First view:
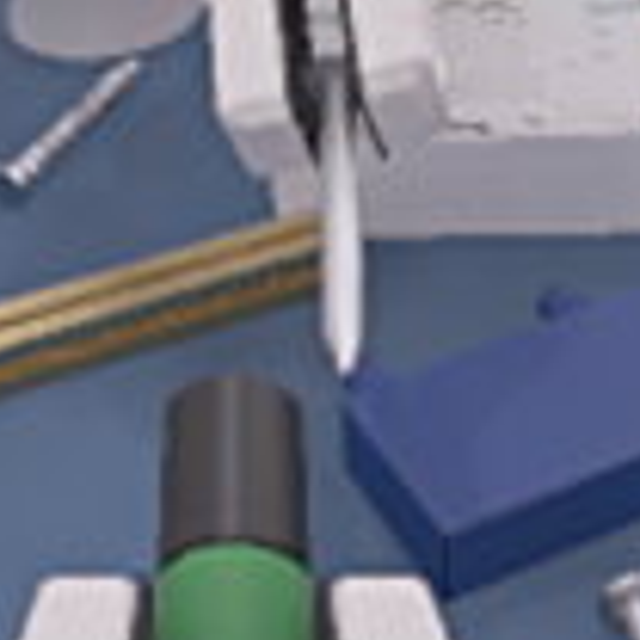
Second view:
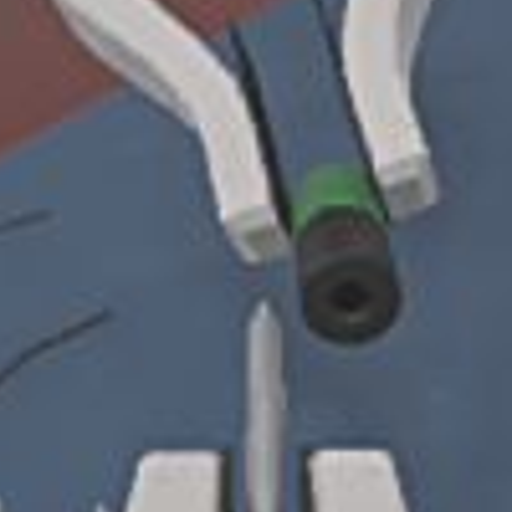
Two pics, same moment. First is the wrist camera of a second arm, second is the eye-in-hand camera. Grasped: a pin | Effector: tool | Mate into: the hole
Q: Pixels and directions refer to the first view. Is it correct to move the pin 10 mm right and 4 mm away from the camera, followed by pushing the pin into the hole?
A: Not yet. That move goes the wrong way. Swing the pin's back end 6.5 deg towards the camera, pivoting on its tip. Shift the pin 10 mm left and 4 mm away from the camera. Then push it straight in.
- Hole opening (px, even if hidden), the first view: x=233, y=416
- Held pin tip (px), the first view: x=344, y=375
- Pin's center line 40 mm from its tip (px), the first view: x=338, y=125
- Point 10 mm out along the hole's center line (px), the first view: x=233, y=334
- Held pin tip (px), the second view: x=264, y=303
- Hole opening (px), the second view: x=351, y=301
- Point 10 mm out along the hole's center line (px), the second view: x=356, y=336
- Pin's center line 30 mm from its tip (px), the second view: x=265, y=455
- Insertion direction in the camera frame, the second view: [-0.04, -0.35, 0.94]
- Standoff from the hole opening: 2 mm
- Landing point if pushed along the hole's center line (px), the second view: x=264, y=298
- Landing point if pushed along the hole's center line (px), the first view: x=345, y=389
